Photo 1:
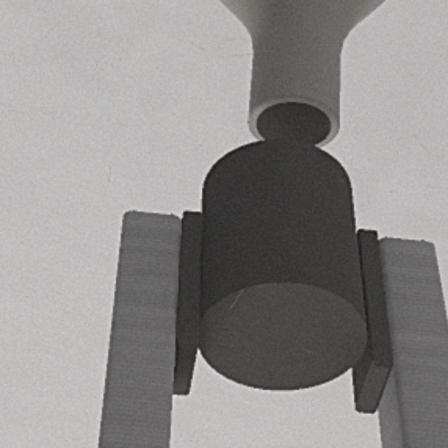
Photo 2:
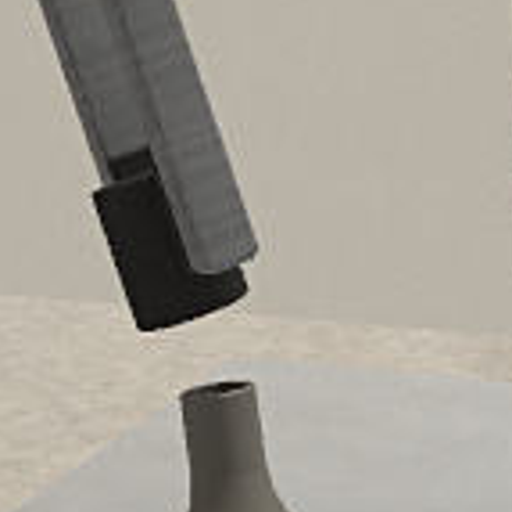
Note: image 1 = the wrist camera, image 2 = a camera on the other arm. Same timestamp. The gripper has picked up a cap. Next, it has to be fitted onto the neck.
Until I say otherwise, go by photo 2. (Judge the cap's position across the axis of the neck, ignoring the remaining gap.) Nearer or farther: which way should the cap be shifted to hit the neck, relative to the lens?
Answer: Farther
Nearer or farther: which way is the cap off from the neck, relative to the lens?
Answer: Nearer
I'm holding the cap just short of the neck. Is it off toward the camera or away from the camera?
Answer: It's off toward the camera.
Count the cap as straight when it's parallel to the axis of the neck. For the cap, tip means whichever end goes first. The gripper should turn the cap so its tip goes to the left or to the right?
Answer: So the tip goes to the left.
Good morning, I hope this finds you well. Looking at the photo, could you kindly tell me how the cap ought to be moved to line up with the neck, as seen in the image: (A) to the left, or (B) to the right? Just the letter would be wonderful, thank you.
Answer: B
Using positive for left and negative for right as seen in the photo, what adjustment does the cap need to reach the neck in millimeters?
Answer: -2 mm
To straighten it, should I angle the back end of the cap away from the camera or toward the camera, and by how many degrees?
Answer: Away from the camera, 2 degrees
